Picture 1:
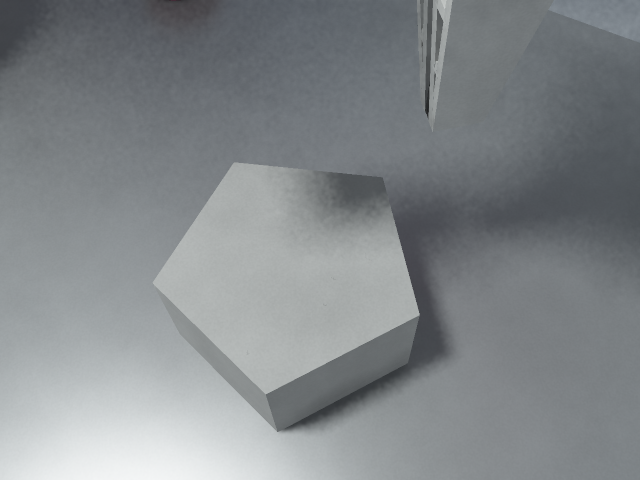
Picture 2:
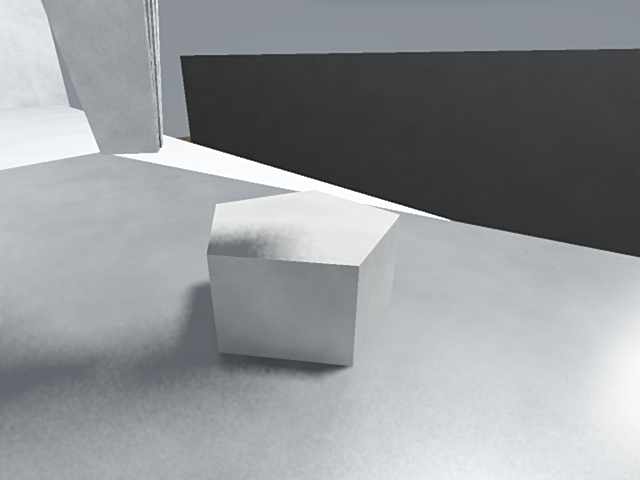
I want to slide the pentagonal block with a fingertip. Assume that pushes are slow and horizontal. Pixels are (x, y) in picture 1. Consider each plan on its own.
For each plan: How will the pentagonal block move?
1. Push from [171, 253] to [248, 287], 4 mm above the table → It slides along with almost no turn.
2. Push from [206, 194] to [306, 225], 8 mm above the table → It slides, and turns clockwise by about 35° (seen from above).
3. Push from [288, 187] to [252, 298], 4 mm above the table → It slides, and turns counterclockwise by about 35° (seen from above).
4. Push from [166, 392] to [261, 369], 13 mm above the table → It slides, and turns counterclockwise by about 15° (seen from above).
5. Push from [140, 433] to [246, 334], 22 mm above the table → It slides along with almost no turn.
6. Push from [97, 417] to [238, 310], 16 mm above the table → It slides, and turns clockwise by about 15° (seen from above).
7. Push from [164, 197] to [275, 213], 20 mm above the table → It slides, and turns clockwise by about 25° (seen from above).
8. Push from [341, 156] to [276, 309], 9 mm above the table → It slides, and turns counterclockwise by about 20° (seen from above).
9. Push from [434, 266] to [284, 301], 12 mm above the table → It slides along with almost no turn.
